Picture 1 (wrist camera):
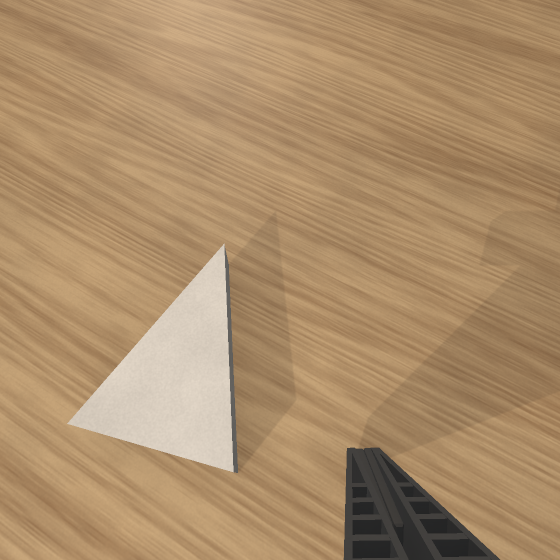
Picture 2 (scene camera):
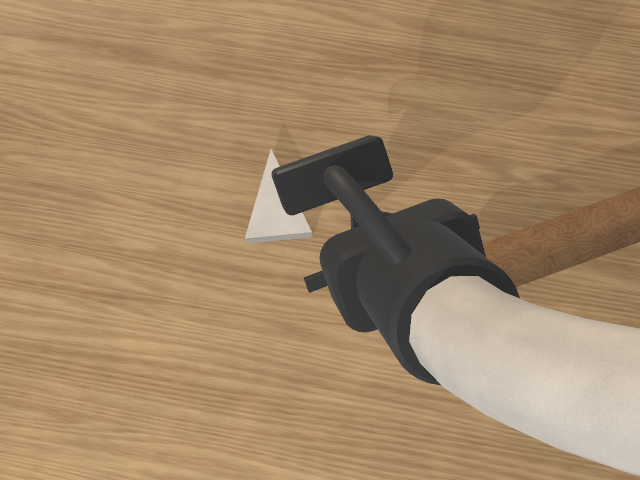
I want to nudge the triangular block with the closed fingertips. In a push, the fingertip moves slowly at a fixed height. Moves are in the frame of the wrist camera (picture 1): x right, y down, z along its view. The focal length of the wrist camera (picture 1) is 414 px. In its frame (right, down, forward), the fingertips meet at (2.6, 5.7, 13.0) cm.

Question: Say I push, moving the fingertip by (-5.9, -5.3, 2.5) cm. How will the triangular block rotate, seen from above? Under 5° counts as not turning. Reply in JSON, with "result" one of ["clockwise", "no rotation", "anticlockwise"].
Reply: {"result": "anticlockwise"}

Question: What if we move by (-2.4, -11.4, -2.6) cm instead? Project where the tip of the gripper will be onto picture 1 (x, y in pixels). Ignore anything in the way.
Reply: (286, 49)
